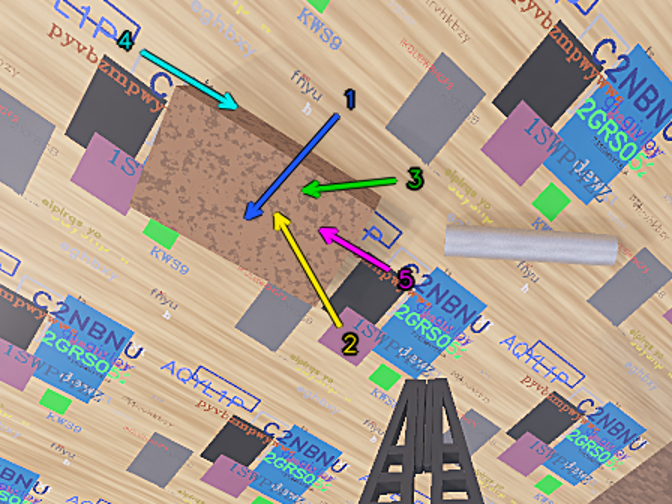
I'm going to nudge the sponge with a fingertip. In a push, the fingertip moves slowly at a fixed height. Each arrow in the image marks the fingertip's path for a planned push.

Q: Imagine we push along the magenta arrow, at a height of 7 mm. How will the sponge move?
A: It slides along with almost no turn.
